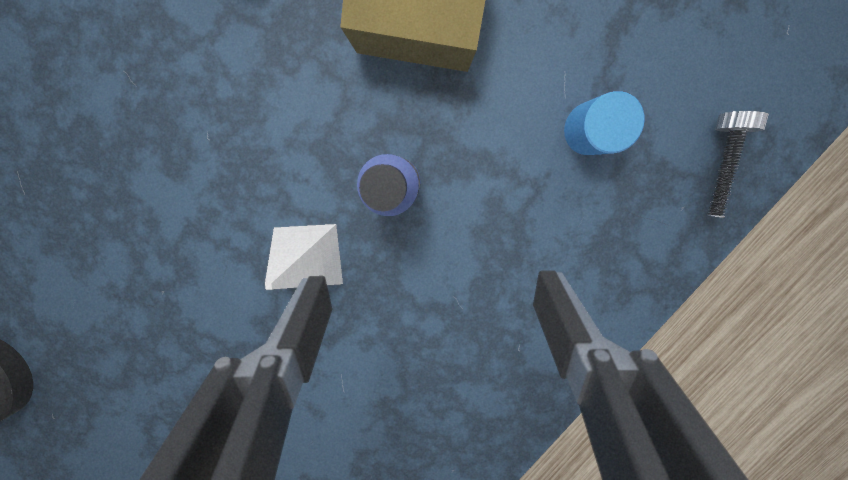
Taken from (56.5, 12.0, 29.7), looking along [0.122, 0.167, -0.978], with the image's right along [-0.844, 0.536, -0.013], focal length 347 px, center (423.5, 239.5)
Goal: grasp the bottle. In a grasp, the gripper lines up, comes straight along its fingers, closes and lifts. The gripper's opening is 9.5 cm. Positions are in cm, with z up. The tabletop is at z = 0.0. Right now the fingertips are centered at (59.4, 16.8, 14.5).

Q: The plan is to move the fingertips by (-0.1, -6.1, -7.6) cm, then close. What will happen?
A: It's held firmly, and lifts cleanly.
